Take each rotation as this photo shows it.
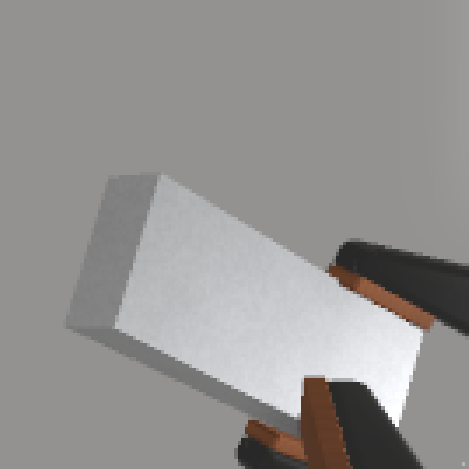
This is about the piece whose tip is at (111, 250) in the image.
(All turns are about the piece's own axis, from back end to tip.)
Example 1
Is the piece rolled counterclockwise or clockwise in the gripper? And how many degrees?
counterclockwise, 18°

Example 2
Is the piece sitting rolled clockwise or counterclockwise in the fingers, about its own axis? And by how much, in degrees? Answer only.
counterclockwise, 18°
